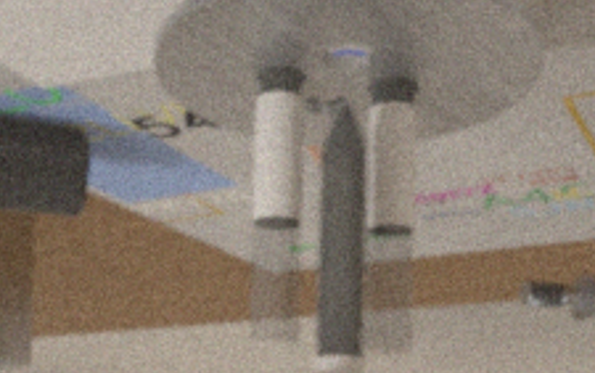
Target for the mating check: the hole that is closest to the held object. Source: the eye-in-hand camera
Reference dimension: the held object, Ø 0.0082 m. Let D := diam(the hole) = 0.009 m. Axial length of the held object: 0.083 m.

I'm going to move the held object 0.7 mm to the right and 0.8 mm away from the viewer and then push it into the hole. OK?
Yes. It's already straight, so go ahead.
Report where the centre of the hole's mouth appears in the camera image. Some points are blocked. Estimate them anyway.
(350, 56)
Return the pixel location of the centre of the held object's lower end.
(345, 102)
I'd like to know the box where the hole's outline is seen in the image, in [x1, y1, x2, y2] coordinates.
[323, 43, 378, 69]
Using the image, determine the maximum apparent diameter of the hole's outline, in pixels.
55 px
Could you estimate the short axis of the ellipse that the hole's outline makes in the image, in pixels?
25 px
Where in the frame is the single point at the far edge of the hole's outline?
(350, 69)
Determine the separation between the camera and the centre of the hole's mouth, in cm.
17.0 cm
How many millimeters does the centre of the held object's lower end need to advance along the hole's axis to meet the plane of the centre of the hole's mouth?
7.8 mm
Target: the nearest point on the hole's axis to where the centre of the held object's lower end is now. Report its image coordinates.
(349, 104)
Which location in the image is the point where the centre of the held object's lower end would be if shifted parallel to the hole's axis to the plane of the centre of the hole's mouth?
(346, 54)
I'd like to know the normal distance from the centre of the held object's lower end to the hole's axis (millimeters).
1.1 mm
